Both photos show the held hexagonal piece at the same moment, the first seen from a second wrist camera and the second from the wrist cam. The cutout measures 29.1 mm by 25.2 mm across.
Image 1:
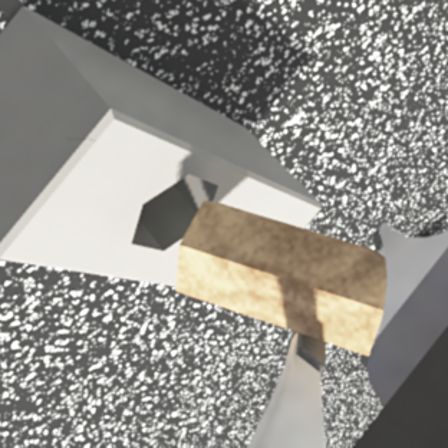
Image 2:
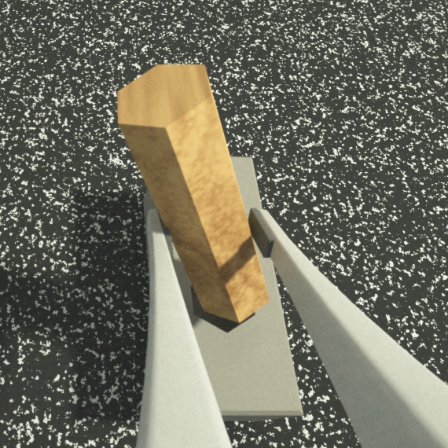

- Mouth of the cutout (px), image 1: [176, 214]
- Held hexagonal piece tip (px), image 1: [199, 245]
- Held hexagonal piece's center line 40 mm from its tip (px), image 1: [338, 289]
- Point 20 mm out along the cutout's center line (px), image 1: [215, 261]
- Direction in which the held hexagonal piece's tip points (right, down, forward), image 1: [-0.94, -0.24, 0.23]
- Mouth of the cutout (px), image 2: [222, 296]
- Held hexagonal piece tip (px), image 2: [233, 290]
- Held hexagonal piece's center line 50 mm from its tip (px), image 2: [203, 210]
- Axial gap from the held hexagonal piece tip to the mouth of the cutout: 13.4 mm
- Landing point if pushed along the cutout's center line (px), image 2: [222, 299]
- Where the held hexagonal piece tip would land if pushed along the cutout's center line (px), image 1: [173, 213]

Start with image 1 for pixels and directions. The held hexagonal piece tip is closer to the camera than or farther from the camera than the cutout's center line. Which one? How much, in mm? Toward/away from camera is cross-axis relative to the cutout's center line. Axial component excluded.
Closer, 0.9 mm

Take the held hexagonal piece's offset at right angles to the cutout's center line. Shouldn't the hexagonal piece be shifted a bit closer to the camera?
No

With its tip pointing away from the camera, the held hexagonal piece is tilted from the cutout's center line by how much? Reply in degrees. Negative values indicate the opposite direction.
-8

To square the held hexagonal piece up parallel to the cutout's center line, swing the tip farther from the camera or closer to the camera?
Farther

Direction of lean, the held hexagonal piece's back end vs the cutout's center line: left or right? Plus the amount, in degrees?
Right, 30°
